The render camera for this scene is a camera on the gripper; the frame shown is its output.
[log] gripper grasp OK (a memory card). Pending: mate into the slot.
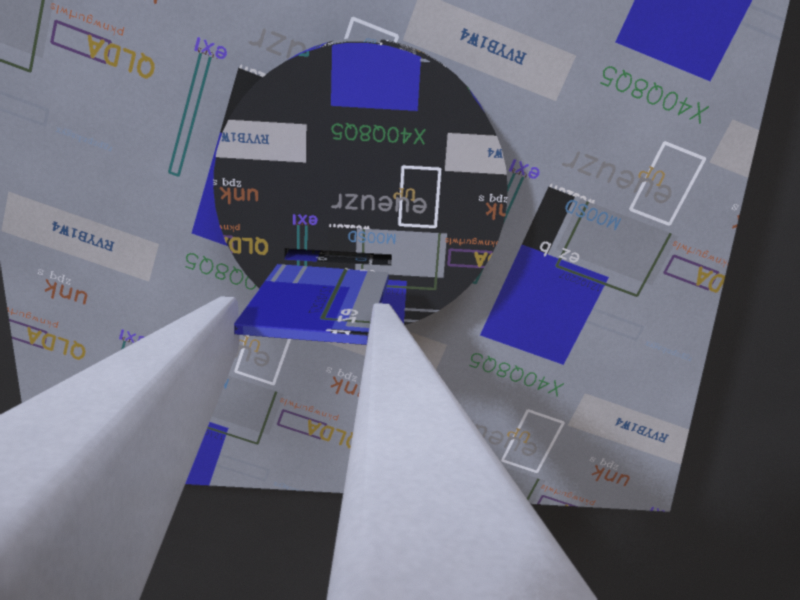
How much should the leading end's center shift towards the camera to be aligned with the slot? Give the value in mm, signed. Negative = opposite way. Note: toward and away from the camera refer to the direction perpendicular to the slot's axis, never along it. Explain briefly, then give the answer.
Leading end at (332, 272), slot at (338, 256)
Gap along the axis ≈ 12.8 mm
Pushed straight in, it lands at (338, 253)
Its miss has a component of 3.9 px nearer to the camera
Scale that way ≈ 4.09 px/mm
Offset = 3.9 / 4.09 = 1.0 mm
Final answer: -1.0
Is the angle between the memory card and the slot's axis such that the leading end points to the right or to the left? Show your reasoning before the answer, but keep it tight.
Leading end at (332, 272)
30 mm back along its center line: (302, 330)
If it were straight, that would be at (316, 331)
The difference has a component of 13.5 px to the left
At about 5.65 px/mm, that's 13.5 / 5.65 = 2.4 mm
Its back end leans asin(2.4 / 30) = 5° that way, so its leading end points to the right
Final answer: Right
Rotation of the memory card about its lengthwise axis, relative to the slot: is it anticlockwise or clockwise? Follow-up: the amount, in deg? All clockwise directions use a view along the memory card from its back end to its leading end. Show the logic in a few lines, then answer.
Across its leading end, its midline runs from (277, 268) to (388, 276)
Matched to the slot, that would run from (277, 267) to (388, 277)
So it's rolled about 1° anticlockwise
Final answer: Anticlockwise, 1°
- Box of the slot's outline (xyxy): [284, 247, 392, 265]
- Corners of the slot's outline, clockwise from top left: (284, 247), (392, 254), (391, 265), (284, 259)
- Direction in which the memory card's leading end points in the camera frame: [0.10, -0.37, 0.92]
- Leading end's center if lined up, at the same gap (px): (332, 276)
